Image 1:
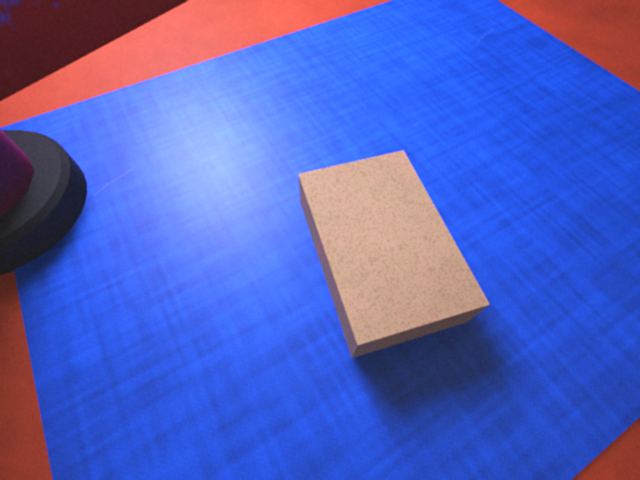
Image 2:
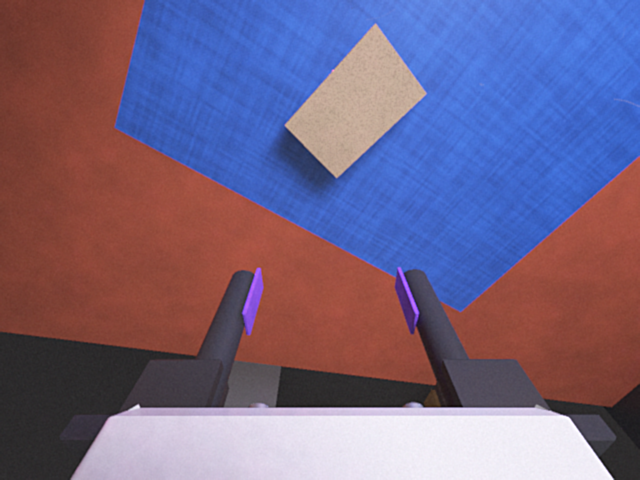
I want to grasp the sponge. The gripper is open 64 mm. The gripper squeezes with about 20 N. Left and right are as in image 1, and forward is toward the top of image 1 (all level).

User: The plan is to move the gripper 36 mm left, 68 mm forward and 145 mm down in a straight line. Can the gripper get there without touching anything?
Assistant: No.
